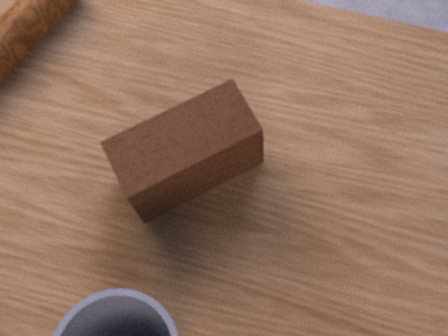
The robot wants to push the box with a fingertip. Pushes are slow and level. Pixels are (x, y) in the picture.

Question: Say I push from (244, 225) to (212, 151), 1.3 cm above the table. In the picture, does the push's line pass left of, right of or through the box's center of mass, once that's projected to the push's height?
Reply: Right of it

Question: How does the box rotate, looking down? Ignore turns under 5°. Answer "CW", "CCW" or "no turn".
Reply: CCW
